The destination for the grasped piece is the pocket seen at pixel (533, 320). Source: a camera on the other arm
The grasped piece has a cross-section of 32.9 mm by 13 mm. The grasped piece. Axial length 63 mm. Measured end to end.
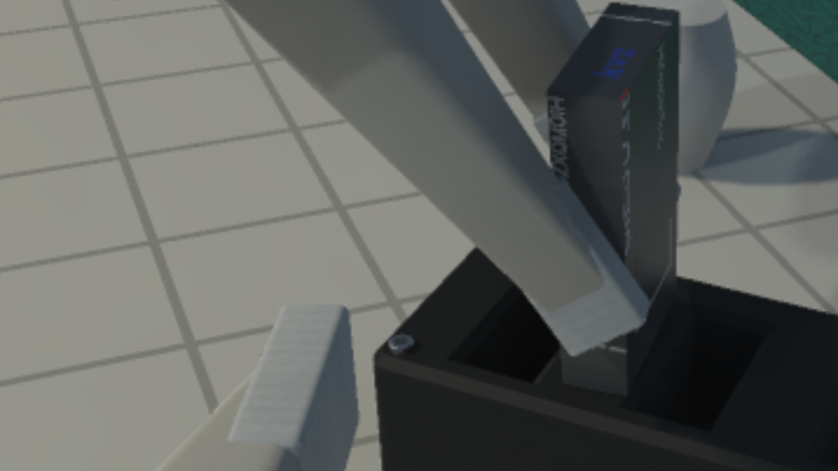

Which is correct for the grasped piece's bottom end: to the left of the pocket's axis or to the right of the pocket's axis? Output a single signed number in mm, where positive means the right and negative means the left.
17.6
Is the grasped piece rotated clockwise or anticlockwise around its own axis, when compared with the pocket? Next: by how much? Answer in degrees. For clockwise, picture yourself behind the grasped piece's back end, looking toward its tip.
Anticlockwise, 4.2°
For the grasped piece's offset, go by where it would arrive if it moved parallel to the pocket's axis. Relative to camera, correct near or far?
Far
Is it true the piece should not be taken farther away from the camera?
No
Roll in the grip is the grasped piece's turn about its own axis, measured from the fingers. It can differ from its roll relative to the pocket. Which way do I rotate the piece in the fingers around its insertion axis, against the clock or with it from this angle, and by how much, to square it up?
Against the clock, 8.6°
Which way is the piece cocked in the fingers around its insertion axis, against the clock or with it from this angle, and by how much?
With the clock, 8.6°
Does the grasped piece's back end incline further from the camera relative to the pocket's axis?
No
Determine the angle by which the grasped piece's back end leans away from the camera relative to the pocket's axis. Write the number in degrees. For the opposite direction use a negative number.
-3.7
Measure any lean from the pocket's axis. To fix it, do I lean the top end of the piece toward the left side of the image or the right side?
Right side
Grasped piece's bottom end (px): [621, 338]
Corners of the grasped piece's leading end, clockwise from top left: [616, 285], [676, 296], [627, 396], [562, 383]
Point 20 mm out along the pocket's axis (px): [533, 234]
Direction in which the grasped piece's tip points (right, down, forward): [0.03, 0.74, 0.67]
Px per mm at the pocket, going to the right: 4.9
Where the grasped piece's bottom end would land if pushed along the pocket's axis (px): [621, 345]
